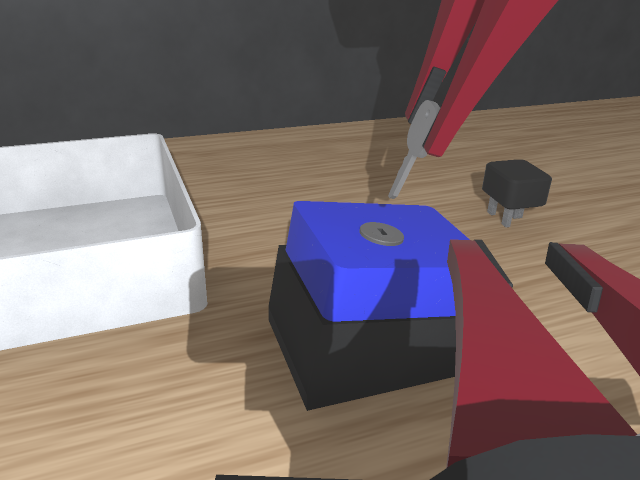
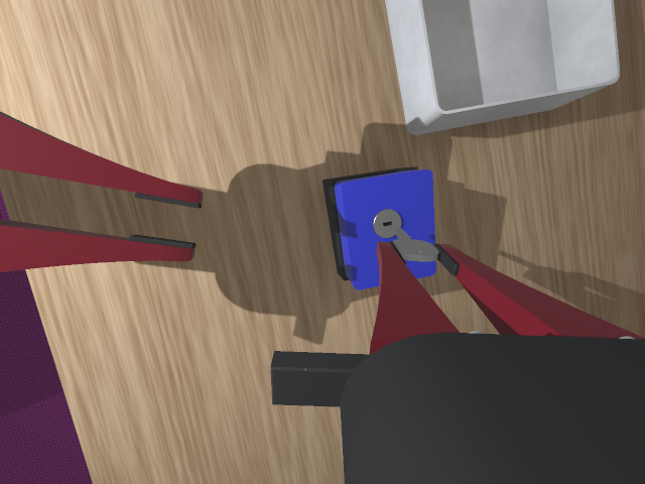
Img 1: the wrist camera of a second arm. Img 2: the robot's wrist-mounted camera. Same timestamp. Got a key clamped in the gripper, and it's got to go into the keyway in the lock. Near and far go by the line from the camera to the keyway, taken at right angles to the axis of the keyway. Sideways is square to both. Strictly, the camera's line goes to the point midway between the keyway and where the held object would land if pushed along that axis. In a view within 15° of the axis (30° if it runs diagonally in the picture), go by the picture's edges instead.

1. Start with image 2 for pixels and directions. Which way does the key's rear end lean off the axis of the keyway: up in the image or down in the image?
down

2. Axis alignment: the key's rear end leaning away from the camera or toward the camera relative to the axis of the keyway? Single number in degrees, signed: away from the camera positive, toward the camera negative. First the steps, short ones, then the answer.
Tip at (397, 228)
30 mm back along its center line: (410, 244)
If it were straight, that would be at (418, 237)
The difference has a component of 3.6 px toward the camera
At about 1.54 px/mm, that's 3.6 / 1.54 = 2.3 mm
Its rear end leans asin(2.3 / 30) = 4° that way, so its tip points away from the camera
Answer: -4
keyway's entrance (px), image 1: (382, 231)
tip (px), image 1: (391, 197)
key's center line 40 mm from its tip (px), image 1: (427, 123)
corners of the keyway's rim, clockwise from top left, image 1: (376, 228), (381, 228), (387, 235), (382, 234)
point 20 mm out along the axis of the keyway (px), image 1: (391, 194)
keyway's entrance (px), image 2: (387, 223)
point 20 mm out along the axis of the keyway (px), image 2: (398, 228)
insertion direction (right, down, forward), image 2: [-0.14, -0.23, 0.96]
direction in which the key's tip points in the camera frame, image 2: [0.01, -0.37, 0.93]
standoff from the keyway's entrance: 18.5 mm
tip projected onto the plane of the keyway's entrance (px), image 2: (387, 223)
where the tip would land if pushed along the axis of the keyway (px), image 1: (382, 231)

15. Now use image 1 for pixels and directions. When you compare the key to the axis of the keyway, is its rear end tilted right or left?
right

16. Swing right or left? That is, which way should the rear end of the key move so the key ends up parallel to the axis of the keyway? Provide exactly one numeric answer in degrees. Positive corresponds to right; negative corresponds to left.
-11

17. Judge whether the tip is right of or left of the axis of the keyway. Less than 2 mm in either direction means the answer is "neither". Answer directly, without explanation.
neither
